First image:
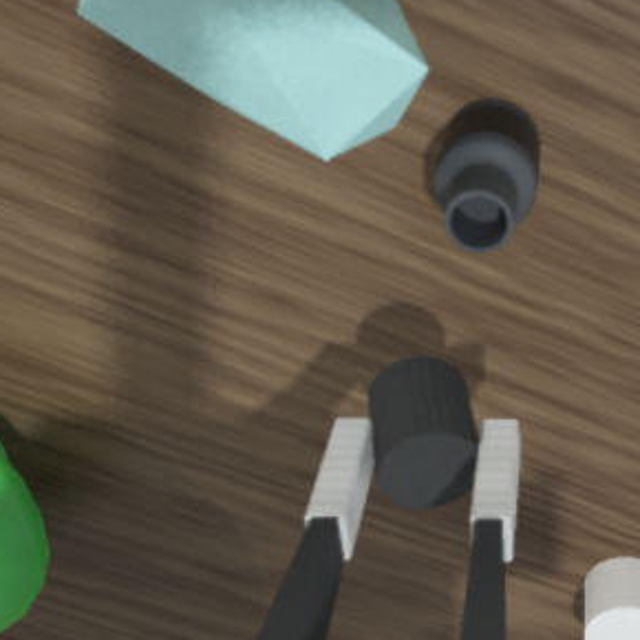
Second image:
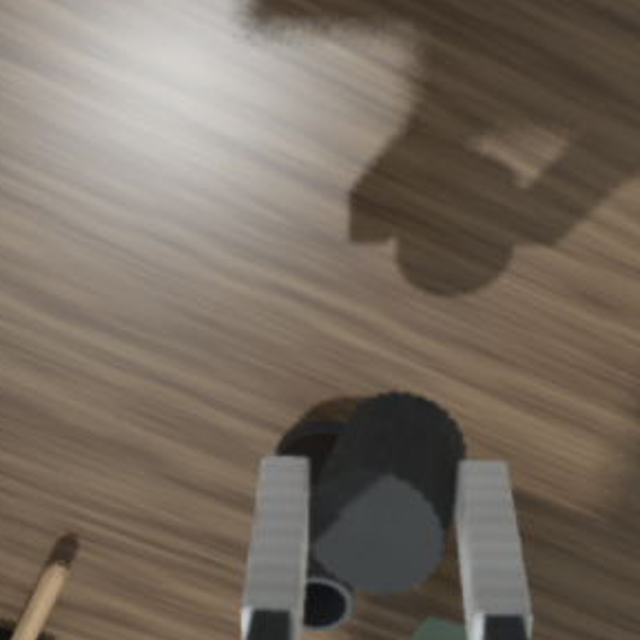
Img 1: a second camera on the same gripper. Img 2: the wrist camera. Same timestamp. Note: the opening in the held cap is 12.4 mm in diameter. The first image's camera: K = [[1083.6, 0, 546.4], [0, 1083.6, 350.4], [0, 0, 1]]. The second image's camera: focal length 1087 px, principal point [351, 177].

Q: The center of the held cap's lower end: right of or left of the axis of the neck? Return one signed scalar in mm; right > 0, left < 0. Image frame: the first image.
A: -4.6
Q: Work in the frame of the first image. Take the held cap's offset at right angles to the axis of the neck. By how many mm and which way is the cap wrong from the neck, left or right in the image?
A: 4.6 mm left
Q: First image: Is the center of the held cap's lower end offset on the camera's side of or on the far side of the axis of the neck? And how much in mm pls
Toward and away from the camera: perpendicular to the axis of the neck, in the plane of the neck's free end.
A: Far side, 35.7 mm
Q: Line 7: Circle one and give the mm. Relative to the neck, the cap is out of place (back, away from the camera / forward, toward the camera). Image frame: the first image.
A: Back, away from the camera, 35.7 mm
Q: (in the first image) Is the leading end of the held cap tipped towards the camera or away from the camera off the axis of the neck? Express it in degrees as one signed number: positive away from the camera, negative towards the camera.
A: -3.9
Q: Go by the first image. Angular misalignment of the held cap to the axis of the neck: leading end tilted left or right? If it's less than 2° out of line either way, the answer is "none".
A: Left
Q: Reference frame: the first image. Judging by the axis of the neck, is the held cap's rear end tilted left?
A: No
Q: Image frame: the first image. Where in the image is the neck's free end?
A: [478, 223]
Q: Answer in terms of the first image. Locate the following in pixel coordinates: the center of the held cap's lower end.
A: [417, 394]
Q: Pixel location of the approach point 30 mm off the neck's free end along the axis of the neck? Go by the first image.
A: [462, 315]
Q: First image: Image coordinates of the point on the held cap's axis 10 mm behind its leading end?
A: [424, 431]
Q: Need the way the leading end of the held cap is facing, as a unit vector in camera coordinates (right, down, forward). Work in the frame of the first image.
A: [-0.20, -0.63, 0.75]
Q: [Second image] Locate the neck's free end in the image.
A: [316, 605]
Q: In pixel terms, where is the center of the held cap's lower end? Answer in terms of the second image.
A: [403, 448]
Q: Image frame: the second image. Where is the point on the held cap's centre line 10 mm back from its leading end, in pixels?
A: [389, 487]
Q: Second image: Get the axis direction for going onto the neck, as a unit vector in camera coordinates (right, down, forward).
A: [0.01, -0.43, 0.90]
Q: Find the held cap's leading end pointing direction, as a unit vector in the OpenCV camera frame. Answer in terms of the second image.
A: [0.24, -0.30, 0.92]
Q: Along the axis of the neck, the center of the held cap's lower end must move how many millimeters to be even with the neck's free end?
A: 2.5 mm
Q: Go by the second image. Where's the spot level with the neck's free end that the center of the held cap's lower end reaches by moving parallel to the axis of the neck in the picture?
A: [403, 436]
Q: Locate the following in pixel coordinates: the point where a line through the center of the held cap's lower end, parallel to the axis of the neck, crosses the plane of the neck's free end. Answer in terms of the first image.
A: [419, 386]
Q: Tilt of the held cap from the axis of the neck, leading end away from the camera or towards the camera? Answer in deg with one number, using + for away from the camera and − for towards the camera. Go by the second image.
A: 7.2
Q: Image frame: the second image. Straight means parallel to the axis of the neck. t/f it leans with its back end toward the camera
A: true
